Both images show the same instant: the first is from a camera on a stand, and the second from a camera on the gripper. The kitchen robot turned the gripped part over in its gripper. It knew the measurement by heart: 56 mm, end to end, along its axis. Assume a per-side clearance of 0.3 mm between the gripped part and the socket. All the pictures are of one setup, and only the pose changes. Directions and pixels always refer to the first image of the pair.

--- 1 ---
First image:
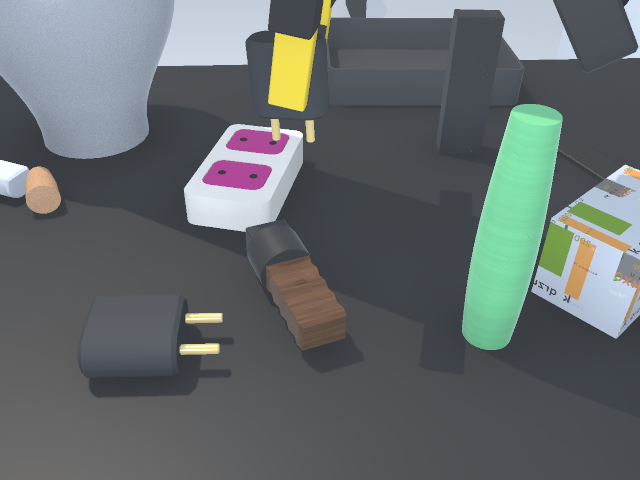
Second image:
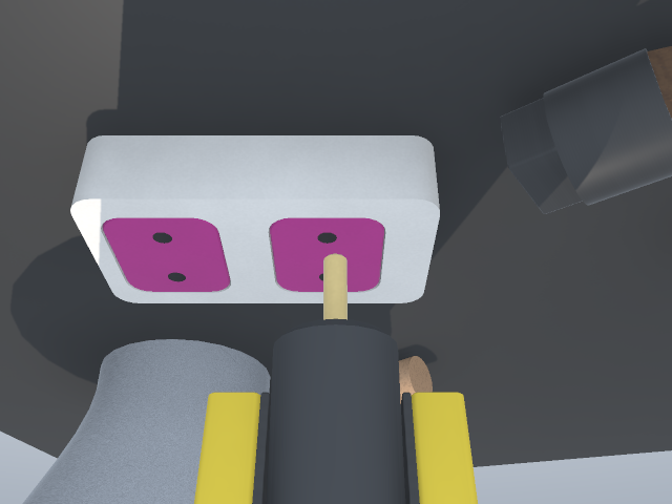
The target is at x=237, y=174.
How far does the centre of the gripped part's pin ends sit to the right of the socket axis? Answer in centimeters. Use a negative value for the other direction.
3.18
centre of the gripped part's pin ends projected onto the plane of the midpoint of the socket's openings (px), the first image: x=294, y=183

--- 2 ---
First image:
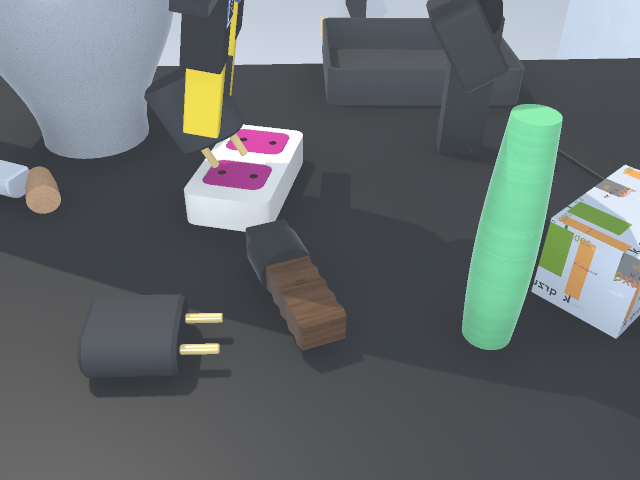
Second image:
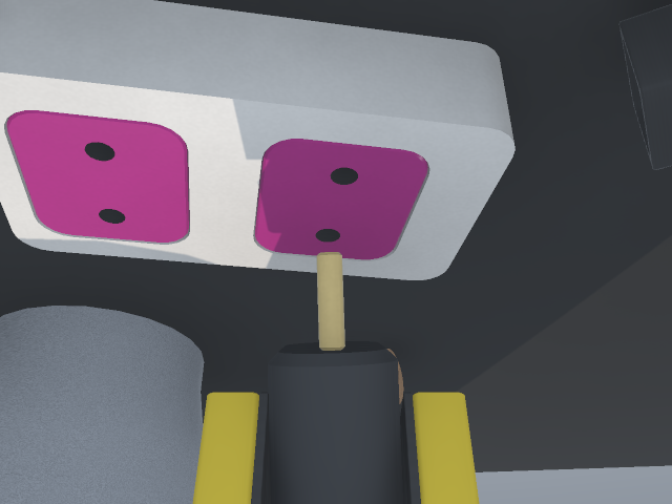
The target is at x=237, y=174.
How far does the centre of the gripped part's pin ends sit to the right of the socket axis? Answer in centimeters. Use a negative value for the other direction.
-0.34
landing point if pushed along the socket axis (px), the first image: x=231, y=172

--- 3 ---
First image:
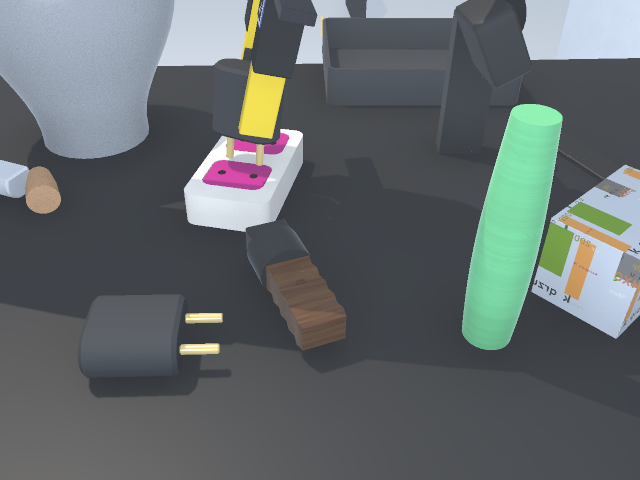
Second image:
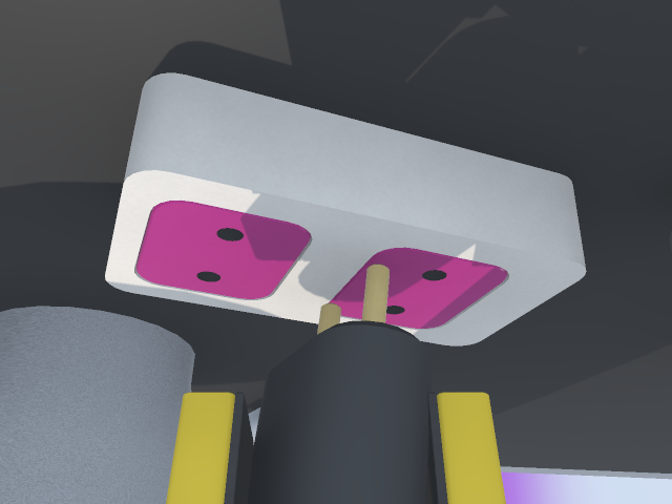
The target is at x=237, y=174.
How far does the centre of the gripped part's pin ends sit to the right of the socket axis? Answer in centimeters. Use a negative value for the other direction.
0.44
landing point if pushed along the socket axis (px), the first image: x=244, y=162

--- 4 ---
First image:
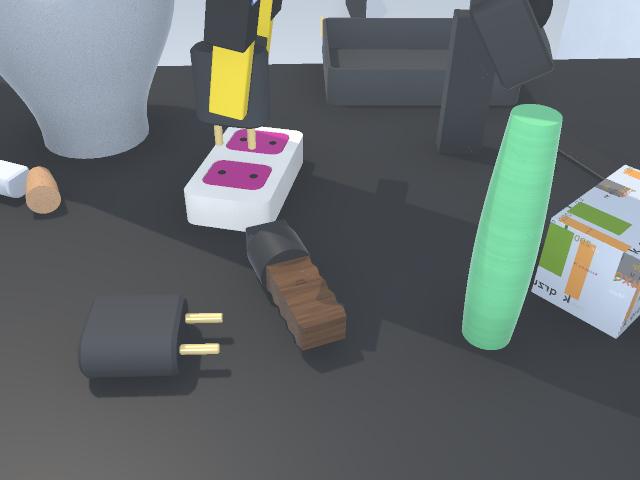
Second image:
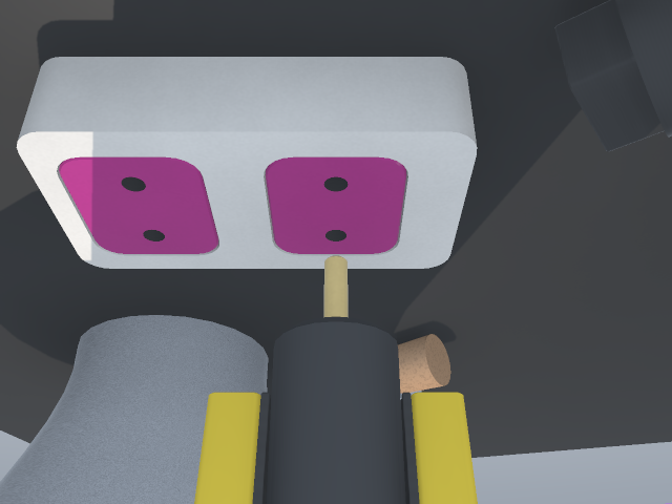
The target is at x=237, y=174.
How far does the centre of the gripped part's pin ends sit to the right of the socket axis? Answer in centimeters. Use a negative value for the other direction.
0.00
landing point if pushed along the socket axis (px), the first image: x=237, y=174
